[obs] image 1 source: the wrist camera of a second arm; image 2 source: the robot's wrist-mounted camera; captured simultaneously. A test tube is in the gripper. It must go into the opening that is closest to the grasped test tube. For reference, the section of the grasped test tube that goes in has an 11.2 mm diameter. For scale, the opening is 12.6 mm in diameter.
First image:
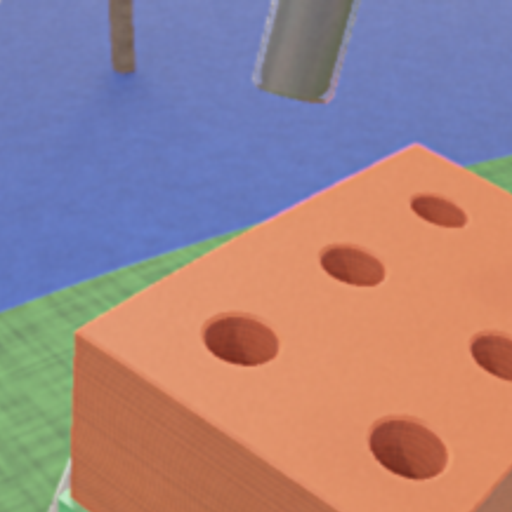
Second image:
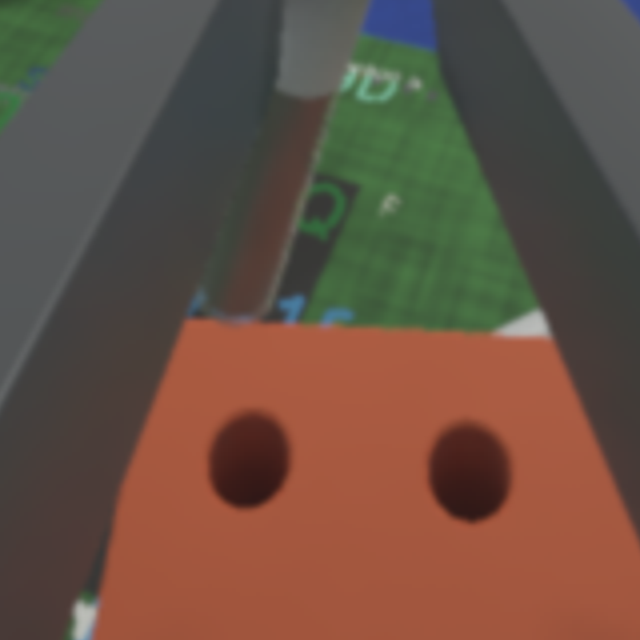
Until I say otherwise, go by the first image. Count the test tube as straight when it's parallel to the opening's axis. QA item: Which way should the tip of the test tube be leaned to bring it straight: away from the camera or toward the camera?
The tip should be leaned 16° away from the camera.
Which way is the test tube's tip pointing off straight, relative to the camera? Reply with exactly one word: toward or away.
toward
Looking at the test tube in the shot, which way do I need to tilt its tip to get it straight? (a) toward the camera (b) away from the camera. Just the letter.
b
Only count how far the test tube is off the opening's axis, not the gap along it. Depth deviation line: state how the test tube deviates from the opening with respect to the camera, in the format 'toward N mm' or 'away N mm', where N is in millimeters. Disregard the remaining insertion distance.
away 1.3 mm
